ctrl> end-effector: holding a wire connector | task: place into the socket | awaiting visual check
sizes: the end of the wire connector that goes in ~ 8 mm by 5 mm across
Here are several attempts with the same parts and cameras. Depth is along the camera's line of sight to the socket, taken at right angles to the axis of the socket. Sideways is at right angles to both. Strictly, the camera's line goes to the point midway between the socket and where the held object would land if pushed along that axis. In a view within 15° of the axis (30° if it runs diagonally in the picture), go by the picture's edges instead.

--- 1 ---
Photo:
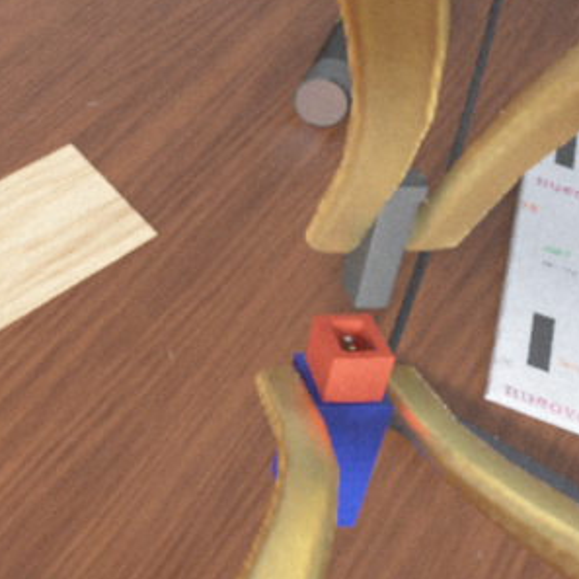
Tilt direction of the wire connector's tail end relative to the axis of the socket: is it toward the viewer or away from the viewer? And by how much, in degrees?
0°
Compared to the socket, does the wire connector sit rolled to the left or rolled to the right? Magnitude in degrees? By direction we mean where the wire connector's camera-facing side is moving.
0°
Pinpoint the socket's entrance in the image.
(352, 335)

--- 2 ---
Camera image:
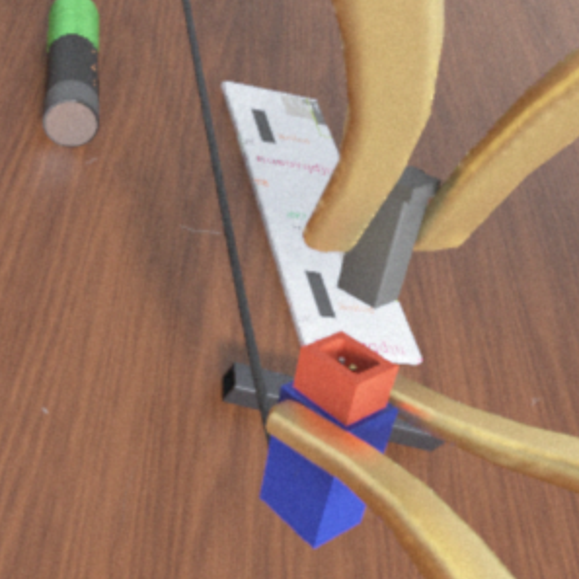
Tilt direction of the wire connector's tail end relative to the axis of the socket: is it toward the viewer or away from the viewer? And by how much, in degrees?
0°
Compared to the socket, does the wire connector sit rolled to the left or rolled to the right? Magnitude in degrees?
0°
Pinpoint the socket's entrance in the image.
(349, 355)

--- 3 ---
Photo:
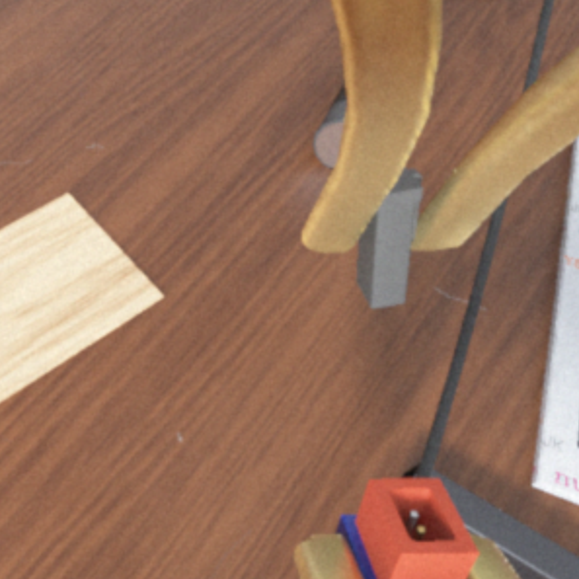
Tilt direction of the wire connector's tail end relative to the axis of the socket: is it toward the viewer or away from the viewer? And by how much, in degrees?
7° toward
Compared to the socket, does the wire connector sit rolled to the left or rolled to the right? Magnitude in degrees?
0°
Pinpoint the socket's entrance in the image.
(421, 514)

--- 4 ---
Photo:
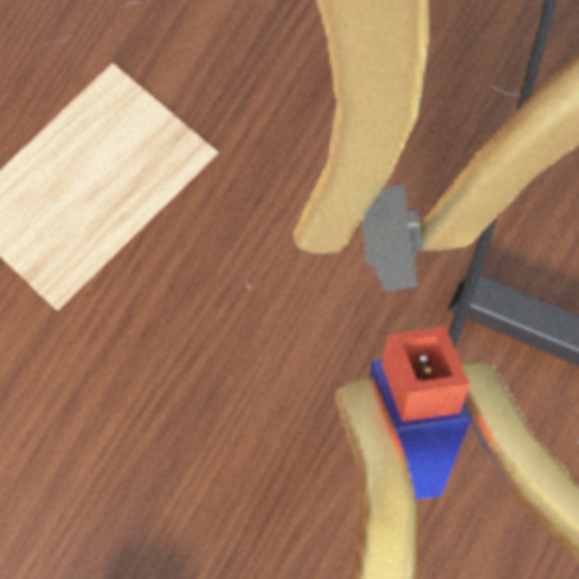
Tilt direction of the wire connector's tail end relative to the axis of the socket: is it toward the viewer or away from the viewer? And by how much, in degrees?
28° toward
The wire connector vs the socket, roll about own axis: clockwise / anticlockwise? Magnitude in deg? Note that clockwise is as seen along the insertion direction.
10° clockwise
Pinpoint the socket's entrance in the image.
(427, 358)

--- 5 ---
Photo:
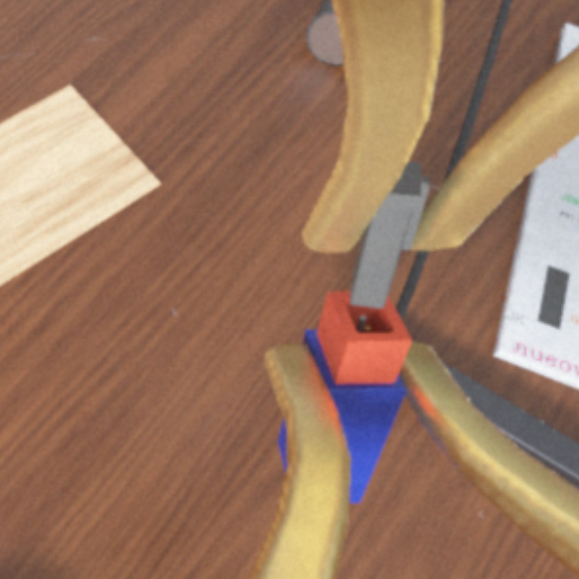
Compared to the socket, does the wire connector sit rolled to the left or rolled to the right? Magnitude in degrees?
18° left
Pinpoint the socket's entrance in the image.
(367, 315)

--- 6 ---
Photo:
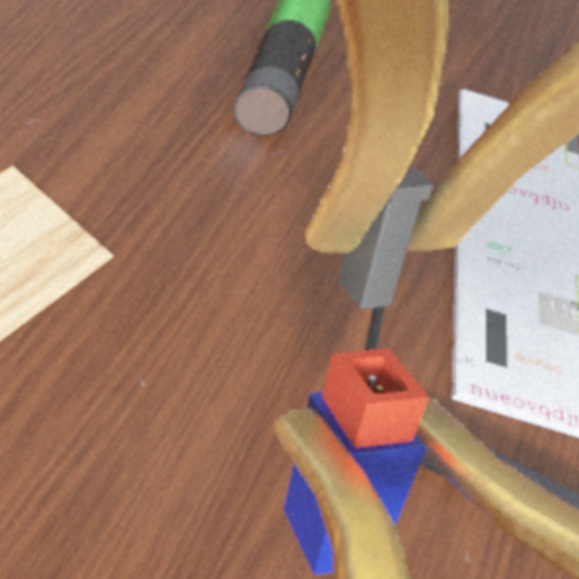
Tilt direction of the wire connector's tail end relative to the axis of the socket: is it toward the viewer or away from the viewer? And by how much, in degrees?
0°
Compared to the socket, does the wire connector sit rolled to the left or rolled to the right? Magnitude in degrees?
2° right
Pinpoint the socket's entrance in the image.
(378, 374)

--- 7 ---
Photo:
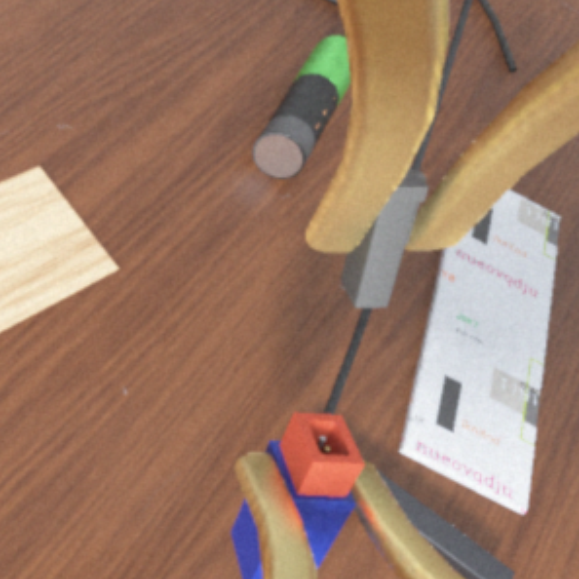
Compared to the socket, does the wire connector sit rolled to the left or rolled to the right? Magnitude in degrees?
3° left
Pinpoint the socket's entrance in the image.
(328, 437)
